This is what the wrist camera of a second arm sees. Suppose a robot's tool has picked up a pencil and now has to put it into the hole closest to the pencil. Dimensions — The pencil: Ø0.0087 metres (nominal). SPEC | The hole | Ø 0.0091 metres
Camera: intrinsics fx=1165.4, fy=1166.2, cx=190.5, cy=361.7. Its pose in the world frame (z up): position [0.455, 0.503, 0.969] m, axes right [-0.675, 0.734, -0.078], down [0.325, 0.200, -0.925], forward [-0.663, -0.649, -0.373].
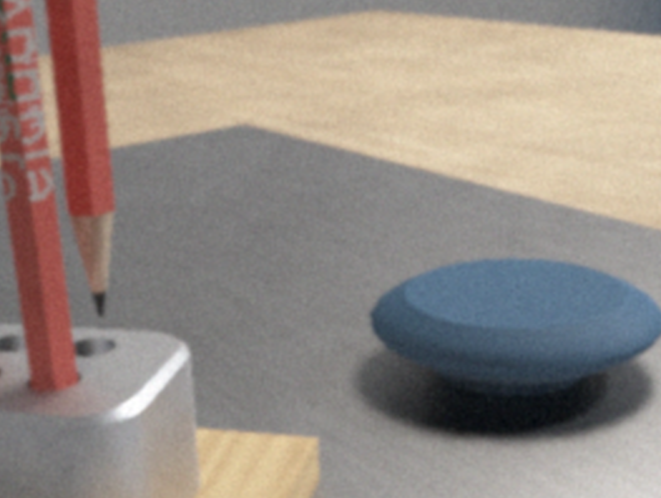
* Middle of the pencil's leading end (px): (101, 315)
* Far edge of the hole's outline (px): (89, 338)
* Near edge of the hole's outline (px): (91, 356)
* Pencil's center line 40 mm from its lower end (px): (77, 77)
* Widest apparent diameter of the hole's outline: 52 px
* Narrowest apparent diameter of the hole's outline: 18 px
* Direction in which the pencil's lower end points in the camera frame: [0.06, 0.91, 0.41]
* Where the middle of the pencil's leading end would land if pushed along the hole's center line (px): (105, 350)
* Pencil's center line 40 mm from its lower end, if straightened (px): (73, 76)

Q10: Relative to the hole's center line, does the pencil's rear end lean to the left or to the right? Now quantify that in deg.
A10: Right, 1 deg

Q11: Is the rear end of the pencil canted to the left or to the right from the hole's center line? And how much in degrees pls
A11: Right, 1 deg

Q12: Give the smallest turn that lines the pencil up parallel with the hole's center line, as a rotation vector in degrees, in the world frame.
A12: [2, -1, 0]

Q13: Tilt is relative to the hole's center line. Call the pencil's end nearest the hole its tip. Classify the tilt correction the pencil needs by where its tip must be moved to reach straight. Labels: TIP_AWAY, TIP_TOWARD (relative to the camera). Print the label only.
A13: TIP_TOWARD

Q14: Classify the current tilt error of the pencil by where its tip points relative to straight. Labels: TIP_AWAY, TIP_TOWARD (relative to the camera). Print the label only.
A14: TIP_AWAY

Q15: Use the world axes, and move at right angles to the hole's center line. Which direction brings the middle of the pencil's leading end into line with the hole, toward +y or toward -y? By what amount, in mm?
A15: -y, 4 mm
